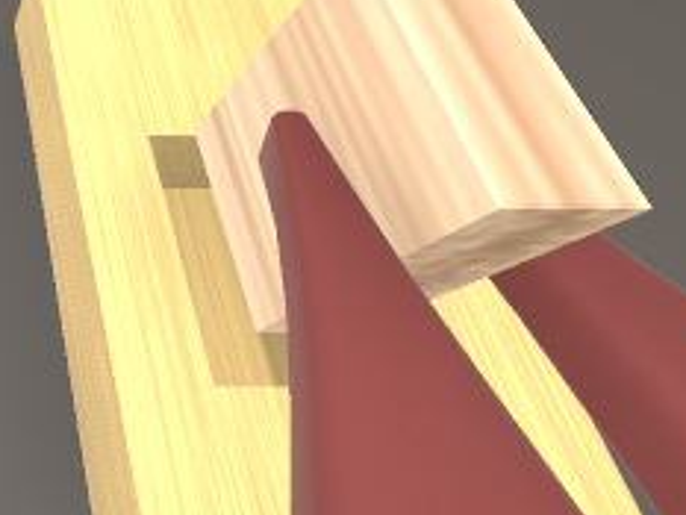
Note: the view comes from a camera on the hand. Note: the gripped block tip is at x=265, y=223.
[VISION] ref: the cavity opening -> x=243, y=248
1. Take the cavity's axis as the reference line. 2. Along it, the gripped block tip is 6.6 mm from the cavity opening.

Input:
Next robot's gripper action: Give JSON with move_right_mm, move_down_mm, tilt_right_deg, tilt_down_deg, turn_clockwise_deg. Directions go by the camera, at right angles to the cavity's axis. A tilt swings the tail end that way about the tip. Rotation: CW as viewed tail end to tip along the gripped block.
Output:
{"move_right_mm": -0.9, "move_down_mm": 1.2, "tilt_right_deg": 0, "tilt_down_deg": 0, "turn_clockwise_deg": 0}

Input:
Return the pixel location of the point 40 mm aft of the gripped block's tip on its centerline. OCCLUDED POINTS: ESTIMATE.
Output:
x=442, y=88

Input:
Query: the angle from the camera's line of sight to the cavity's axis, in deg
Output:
27 degrees

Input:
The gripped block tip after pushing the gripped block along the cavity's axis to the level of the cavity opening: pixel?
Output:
x=246, y=238

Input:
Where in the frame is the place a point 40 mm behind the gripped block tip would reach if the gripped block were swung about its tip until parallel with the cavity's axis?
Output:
x=438, y=88
